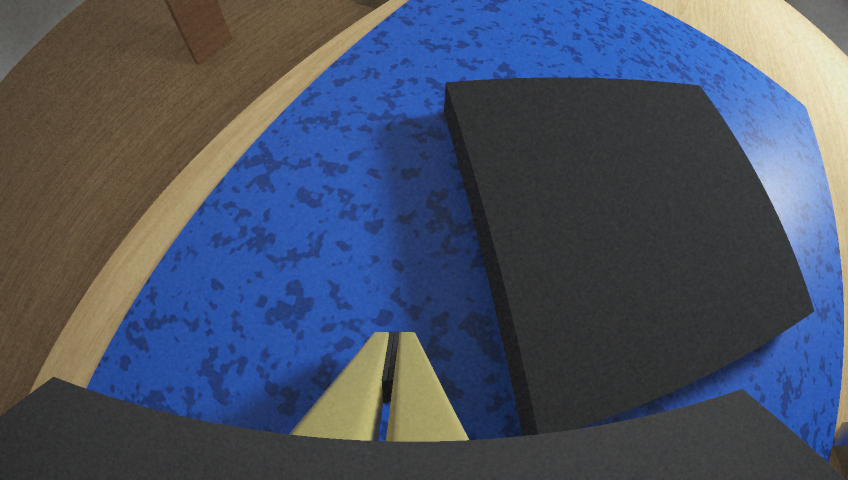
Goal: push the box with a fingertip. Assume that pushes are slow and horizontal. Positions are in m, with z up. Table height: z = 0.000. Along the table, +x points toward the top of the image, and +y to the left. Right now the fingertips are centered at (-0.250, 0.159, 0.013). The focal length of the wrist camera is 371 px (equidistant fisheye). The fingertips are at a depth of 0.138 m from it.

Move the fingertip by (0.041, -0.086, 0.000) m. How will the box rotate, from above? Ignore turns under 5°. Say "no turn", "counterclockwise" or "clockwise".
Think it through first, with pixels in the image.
The push goes from (394, 341) to (589, 245).
In the image, it goes mostly right.
The center of mass is at (654, 208).
The push's line passes through the center of mass.
Pushing right, through the center of mass, slides it with almost no turn.
Answer: no turn
